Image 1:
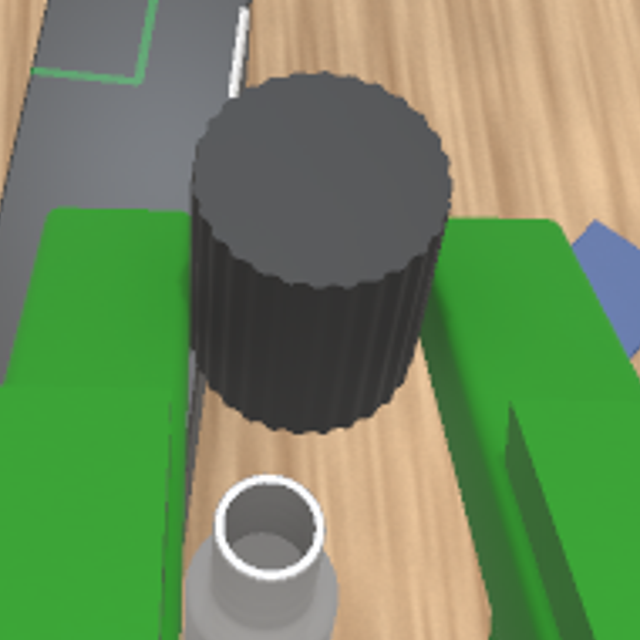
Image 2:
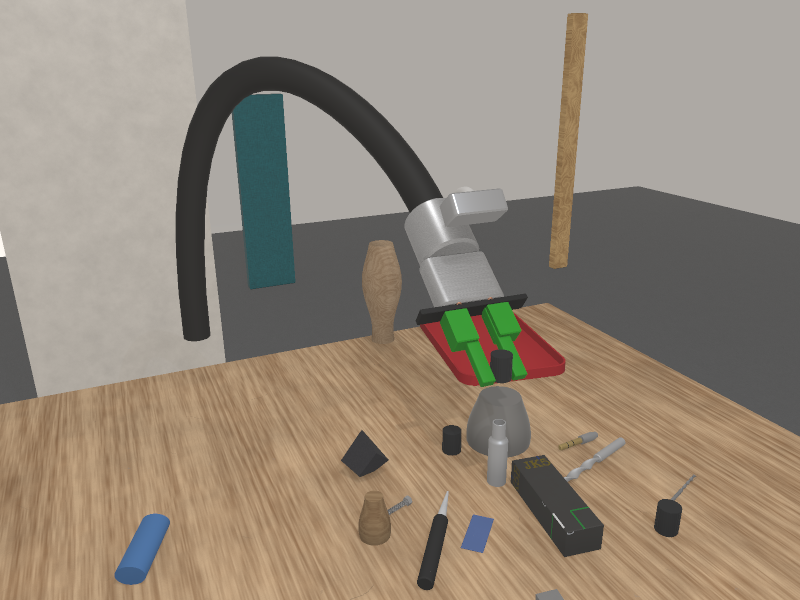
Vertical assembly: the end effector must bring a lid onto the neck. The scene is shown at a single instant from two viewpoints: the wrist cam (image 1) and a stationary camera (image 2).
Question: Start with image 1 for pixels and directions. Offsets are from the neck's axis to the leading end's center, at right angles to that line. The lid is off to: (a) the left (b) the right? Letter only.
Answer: b
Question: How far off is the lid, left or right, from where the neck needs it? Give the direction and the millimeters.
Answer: 0.8 mm right
